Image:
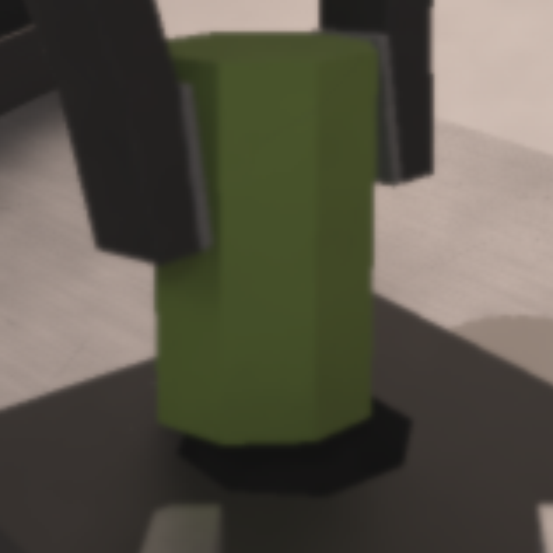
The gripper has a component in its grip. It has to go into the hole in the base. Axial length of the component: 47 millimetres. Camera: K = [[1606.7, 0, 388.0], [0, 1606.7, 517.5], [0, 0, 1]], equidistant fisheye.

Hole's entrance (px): [296, 436]
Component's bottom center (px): [262, 403]
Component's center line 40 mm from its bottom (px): [261, 101]
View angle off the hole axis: 61°
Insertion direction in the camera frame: [0.00, 0.85, 0.53]
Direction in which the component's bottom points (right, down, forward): [-0.02, 0.91, 0.42]
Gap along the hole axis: 2.7 mm
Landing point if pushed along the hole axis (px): [263, 422]
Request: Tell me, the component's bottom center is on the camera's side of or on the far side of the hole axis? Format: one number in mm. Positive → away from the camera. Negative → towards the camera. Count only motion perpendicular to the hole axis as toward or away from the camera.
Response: +4.2
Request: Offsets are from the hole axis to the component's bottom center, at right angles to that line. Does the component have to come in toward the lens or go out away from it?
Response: in
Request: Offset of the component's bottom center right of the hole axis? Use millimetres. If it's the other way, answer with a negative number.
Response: -4.3
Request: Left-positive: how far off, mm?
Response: 4.3 mm
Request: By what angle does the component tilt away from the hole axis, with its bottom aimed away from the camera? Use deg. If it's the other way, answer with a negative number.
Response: -7
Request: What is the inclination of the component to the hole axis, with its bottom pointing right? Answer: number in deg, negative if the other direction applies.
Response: -2
